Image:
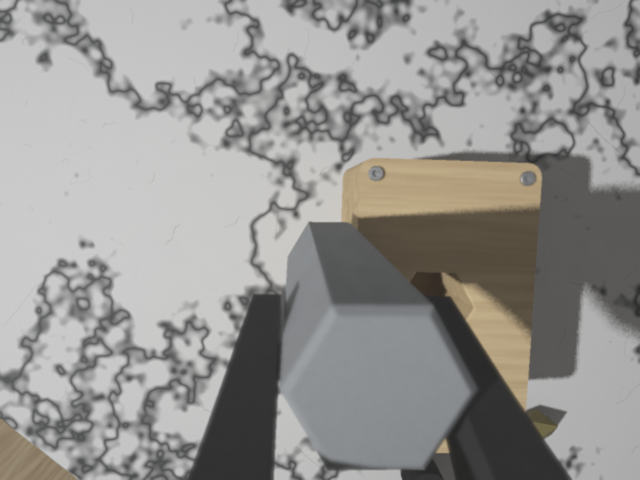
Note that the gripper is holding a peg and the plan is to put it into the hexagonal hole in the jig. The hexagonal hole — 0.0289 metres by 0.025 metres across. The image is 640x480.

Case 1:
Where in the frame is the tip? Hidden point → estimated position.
(327, 256)
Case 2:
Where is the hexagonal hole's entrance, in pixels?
(434, 307)
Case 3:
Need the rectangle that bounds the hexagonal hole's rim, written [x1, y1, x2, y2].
[397, 272, 472, 341]
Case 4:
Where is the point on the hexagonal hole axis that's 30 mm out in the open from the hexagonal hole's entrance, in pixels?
(460, 328)
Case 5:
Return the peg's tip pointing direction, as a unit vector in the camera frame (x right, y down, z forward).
[-0.05, -0.14, 0.99]
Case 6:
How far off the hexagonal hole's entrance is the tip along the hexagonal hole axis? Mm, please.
2 mm
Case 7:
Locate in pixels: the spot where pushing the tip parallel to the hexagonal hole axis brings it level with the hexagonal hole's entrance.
(327, 255)
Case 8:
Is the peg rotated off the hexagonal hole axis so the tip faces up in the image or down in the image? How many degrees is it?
up, 3°
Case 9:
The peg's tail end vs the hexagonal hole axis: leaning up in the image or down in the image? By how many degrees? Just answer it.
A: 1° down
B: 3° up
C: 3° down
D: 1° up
C
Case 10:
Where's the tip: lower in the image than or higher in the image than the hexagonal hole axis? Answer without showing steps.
higher
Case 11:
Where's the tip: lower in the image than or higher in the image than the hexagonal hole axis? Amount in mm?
higher, 19 mm
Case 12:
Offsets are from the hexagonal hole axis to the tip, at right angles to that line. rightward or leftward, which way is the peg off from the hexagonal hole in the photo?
leftward
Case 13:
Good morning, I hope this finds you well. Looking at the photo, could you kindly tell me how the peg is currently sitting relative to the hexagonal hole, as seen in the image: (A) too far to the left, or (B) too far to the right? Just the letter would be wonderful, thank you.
A
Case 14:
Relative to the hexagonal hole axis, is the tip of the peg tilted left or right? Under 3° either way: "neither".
neither
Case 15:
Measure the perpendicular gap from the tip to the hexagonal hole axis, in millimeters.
43 mm
